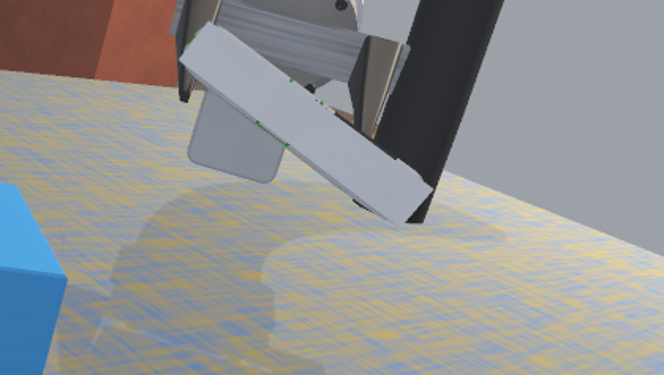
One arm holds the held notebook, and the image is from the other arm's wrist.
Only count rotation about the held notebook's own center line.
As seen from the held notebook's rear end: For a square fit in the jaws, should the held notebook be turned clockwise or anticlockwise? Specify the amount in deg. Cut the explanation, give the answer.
21 degrees clockwise

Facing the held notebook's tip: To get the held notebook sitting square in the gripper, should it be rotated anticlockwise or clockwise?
Anticlockwise

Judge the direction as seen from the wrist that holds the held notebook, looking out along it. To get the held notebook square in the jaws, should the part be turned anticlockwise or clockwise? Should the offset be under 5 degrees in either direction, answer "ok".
Clockwise
